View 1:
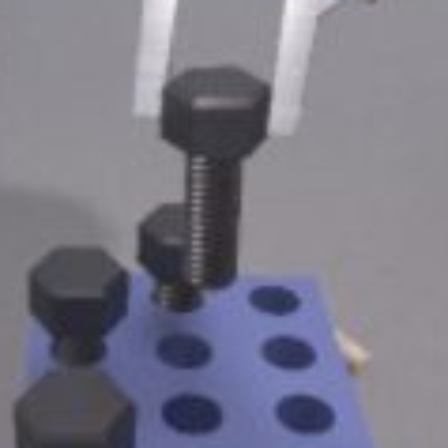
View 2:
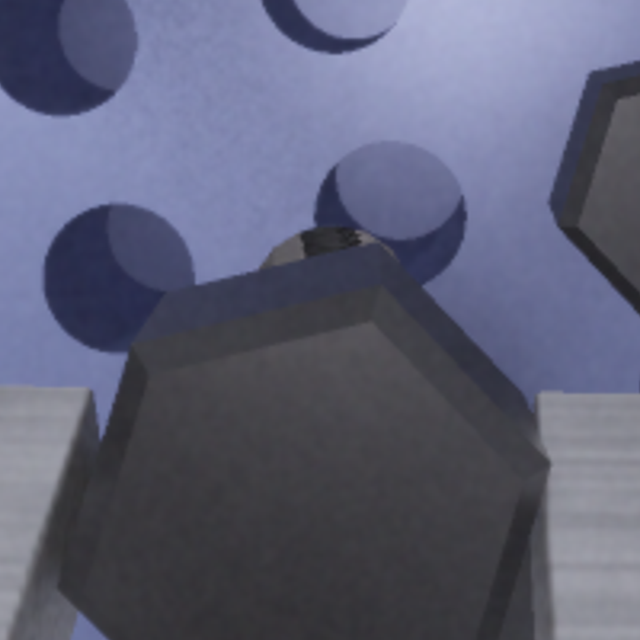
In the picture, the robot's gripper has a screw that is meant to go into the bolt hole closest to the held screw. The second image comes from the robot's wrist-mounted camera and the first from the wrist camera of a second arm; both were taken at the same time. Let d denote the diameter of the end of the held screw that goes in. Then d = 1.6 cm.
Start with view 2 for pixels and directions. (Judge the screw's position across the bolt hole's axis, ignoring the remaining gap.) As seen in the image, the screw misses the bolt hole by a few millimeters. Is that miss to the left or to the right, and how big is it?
To the left, 5 mm

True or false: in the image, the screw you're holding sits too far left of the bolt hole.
True

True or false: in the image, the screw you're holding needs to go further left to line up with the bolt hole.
False

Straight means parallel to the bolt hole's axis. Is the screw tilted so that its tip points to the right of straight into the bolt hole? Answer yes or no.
no

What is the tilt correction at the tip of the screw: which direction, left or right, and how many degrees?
Right, 4°

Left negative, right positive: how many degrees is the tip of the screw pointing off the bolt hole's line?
-4°

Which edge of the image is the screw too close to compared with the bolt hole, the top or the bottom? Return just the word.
bottom

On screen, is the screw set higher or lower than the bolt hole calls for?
lower

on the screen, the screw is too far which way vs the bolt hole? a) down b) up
a
